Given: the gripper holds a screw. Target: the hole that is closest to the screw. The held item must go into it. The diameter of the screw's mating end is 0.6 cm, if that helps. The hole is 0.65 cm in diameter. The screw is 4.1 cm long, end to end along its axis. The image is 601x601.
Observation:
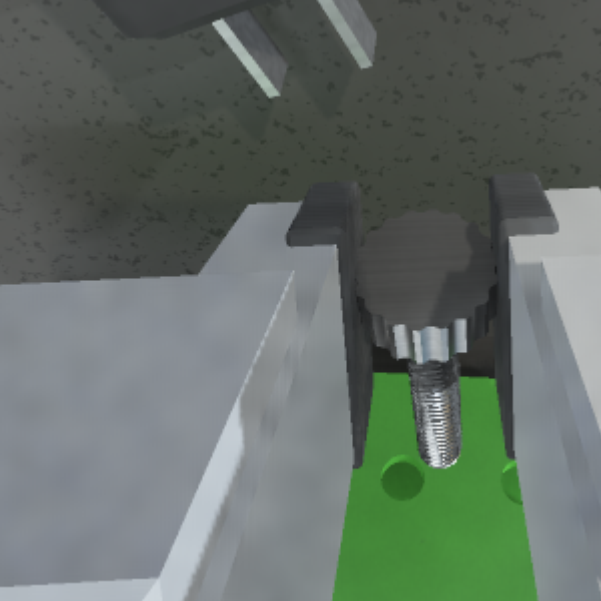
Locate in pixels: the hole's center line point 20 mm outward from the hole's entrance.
(411, 418)
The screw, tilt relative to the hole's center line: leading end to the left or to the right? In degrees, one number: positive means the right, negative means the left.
7
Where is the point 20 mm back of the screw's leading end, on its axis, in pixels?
(434, 373)
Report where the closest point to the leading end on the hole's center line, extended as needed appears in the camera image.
(408, 439)
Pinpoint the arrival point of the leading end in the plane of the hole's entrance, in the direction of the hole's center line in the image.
(432, 485)
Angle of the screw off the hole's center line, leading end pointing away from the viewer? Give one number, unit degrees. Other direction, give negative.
0
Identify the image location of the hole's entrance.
(402, 477)
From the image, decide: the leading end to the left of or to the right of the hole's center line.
right
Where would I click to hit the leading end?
(440, 447)
